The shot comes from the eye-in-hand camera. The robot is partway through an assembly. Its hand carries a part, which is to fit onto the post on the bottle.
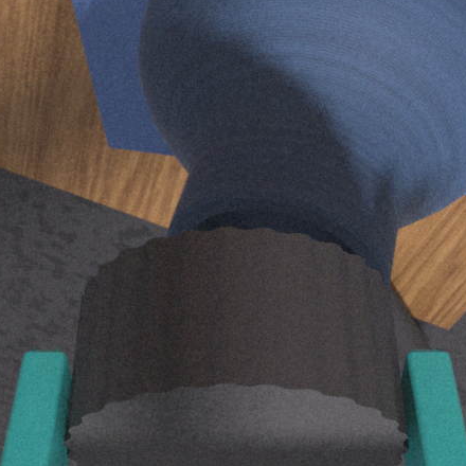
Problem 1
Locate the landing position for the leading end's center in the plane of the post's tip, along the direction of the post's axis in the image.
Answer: [265, 208]
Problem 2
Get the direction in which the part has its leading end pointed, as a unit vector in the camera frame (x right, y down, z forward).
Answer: [0.00, -0.77, 0.63]
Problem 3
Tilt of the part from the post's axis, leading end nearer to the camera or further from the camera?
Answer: Nearer
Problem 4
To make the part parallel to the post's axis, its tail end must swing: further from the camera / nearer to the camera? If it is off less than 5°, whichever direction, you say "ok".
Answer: ok
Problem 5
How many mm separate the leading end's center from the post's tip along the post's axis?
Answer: 21.6 mm
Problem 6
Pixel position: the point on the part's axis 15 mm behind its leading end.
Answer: [236, 399]
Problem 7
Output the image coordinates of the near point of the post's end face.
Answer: [293, 205]
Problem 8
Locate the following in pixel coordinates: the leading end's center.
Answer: [236, 310]
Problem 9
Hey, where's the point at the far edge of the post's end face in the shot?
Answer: [258, 325]
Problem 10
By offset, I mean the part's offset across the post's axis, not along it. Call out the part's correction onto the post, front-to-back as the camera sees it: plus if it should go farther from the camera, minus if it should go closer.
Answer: +17.9 mm
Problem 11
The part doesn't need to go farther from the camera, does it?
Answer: Yes, it does.
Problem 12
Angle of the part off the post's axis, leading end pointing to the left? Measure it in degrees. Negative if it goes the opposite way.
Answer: 14.2
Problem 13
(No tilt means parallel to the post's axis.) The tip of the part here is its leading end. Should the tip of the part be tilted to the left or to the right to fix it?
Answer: The tip should be tilted to the right.
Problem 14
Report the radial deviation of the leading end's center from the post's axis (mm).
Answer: 18.5
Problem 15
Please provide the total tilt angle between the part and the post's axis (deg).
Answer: 14.5
